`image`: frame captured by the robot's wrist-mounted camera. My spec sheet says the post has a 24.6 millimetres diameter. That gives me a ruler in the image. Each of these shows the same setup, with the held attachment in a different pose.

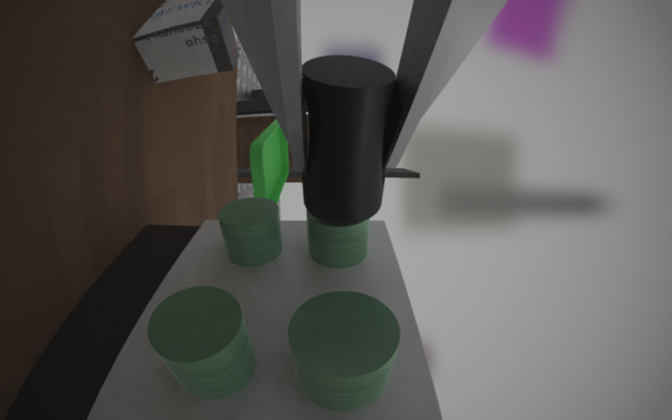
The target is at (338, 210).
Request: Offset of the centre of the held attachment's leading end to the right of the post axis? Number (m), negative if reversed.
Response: 0.0016
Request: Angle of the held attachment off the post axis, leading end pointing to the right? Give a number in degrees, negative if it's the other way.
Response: -0.4

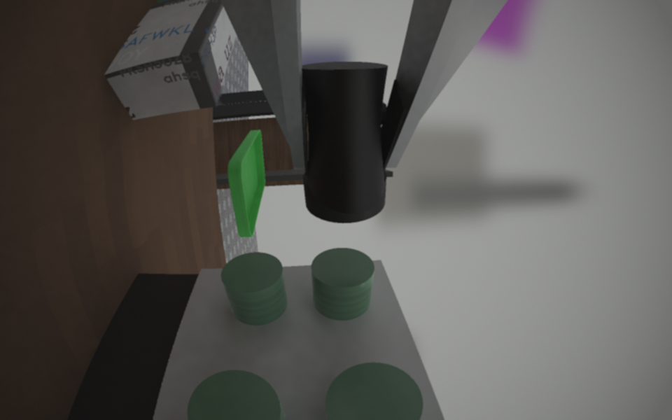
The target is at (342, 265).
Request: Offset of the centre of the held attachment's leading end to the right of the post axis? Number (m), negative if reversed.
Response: 0.0002
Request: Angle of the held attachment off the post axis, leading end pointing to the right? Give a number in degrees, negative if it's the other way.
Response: 2.5

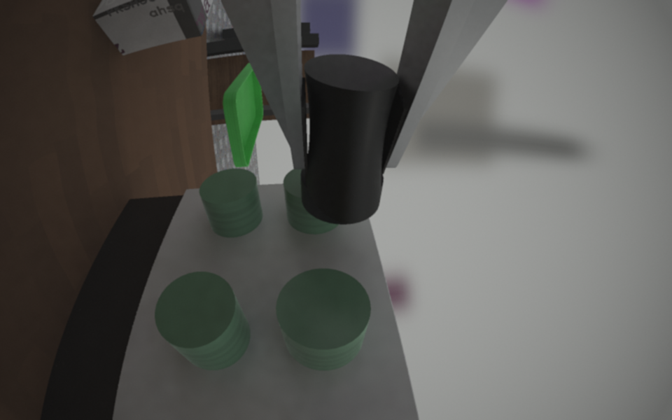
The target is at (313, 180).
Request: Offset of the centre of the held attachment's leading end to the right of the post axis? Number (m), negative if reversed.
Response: 0.0104
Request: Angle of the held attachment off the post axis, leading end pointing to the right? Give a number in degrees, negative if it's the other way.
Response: -0.9

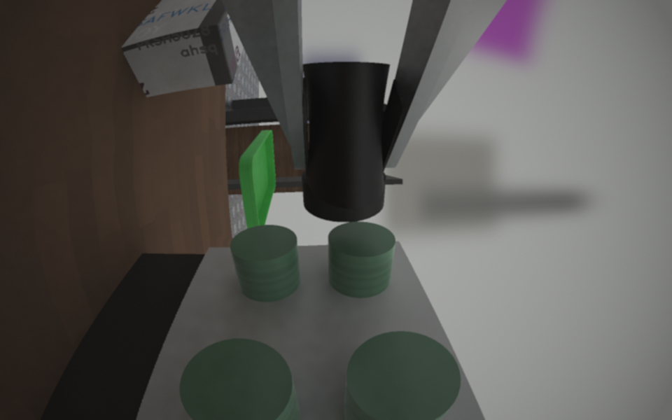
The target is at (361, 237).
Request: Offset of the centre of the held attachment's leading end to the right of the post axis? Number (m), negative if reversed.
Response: -0.0070
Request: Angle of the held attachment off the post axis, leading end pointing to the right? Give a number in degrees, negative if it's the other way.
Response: 0.4

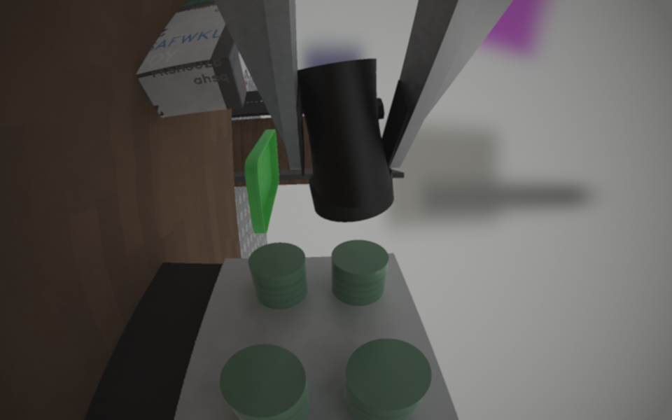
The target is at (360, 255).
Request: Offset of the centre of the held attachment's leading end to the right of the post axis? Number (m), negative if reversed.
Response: -0.0036
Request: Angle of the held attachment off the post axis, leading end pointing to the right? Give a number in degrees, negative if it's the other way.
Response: 9.6

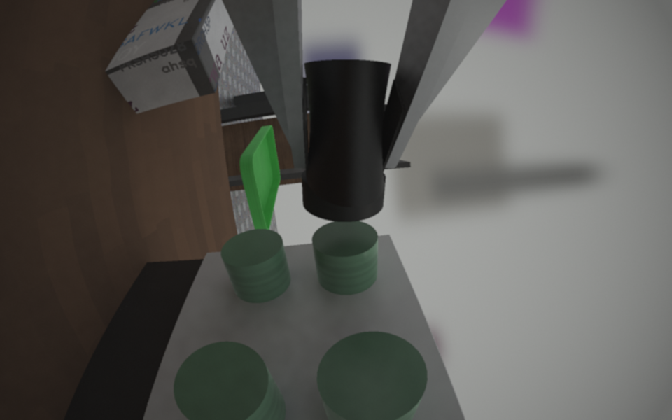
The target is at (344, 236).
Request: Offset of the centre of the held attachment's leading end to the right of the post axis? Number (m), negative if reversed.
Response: 0.0003
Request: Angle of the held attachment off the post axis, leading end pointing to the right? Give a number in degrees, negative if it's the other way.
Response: -4.9

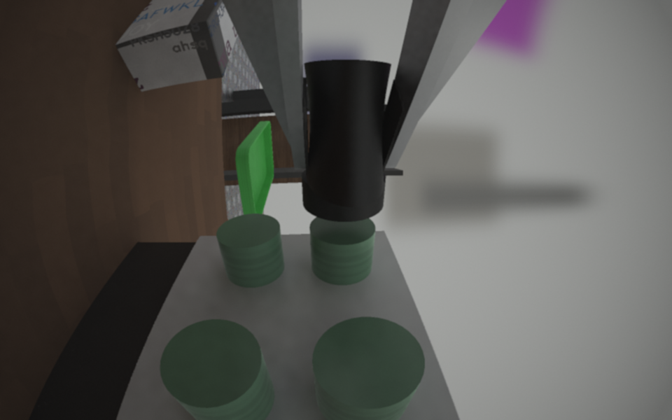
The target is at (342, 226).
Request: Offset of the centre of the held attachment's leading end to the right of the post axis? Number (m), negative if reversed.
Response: 0.0000
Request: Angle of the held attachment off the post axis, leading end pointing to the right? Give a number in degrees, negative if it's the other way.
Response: 0.0

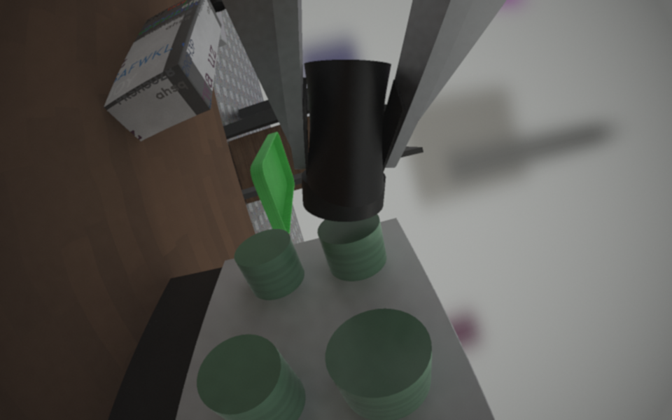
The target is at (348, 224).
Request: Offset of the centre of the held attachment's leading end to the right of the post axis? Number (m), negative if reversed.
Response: 0.0003
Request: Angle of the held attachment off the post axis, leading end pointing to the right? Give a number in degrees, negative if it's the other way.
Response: -14.5
